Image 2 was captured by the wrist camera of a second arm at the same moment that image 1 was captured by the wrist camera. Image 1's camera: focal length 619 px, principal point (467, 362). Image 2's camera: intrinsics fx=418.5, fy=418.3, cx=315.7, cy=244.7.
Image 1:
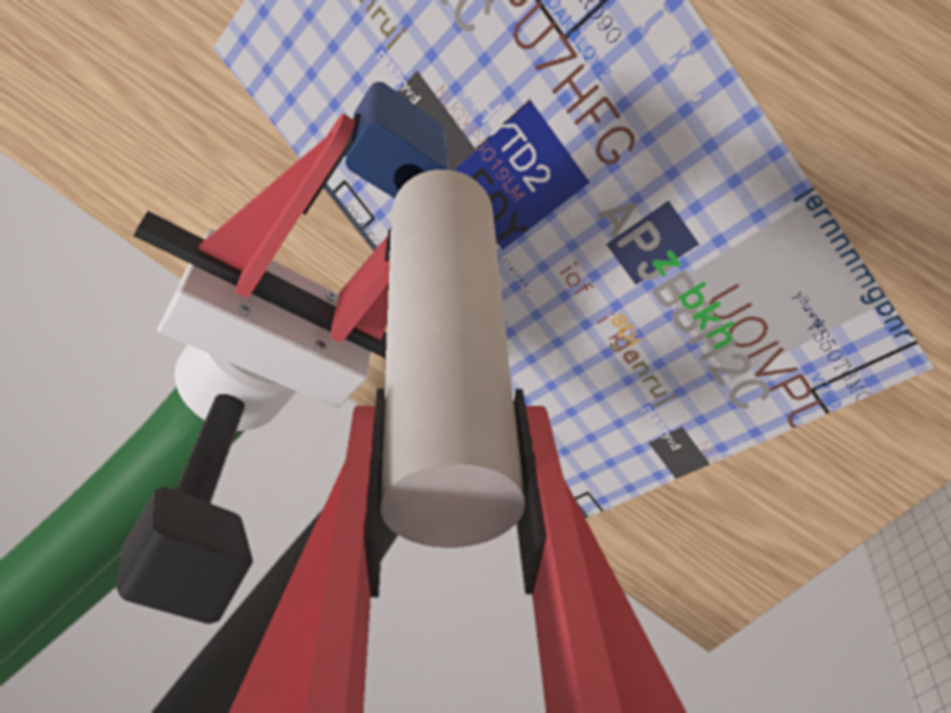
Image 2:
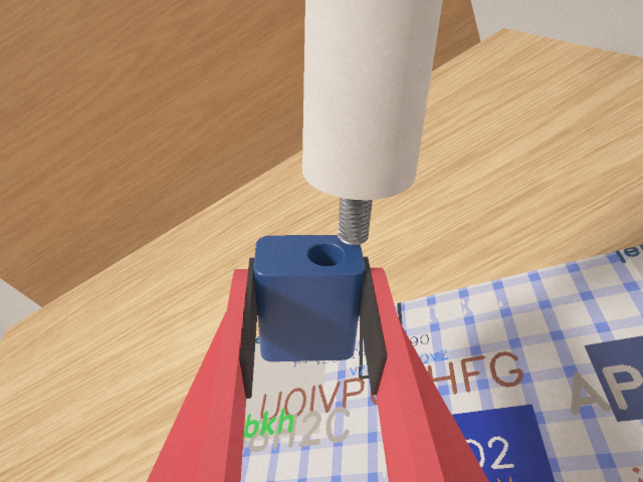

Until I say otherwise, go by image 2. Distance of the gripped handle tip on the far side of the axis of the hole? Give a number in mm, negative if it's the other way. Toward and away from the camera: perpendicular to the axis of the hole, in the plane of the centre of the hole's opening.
7
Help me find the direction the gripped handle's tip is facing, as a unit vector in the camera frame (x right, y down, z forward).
[-0.01, 0.79, 0.62]
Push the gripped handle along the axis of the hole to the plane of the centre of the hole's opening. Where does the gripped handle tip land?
(352, 242)
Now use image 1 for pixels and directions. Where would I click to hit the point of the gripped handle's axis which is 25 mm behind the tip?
(442, 219)
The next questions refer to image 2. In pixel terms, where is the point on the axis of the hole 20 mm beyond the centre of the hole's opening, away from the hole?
(329, 198)
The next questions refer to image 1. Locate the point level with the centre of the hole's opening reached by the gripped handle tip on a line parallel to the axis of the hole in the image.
(440, 180)
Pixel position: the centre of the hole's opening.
(410, 179)
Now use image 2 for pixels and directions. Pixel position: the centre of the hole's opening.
(326, 253)
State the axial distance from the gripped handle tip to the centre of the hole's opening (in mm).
2
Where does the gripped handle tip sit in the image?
(353, 236)
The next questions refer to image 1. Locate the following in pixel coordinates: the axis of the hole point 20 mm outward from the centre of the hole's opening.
(410, 207)
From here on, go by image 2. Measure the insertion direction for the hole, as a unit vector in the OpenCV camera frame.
[-0.03, 0.79, 0.61]
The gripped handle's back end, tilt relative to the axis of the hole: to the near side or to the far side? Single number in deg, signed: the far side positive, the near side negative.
-0.8
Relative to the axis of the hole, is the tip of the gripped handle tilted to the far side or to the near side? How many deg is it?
0.8° to the far side
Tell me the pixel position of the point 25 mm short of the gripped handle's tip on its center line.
(359, 165)
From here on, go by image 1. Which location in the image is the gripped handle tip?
(441, 183)
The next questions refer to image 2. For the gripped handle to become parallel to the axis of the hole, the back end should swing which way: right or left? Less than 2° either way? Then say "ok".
ok
